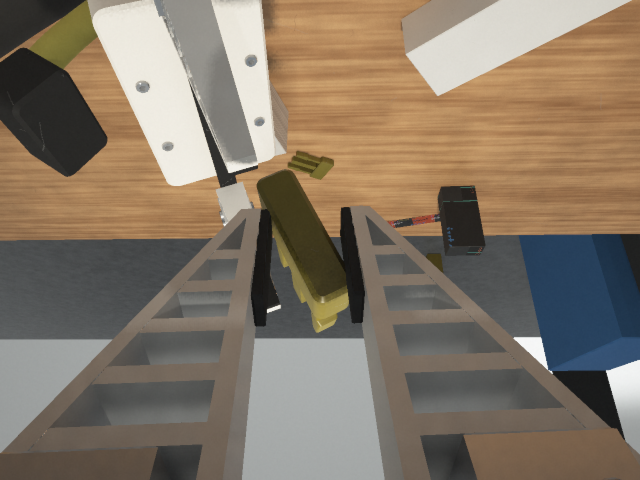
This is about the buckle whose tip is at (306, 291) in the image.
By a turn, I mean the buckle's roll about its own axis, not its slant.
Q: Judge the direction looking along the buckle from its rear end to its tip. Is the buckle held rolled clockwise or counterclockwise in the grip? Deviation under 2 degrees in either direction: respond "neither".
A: counterclockwise
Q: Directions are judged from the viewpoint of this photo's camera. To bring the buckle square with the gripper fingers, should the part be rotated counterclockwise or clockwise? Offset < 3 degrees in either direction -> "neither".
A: clockwise
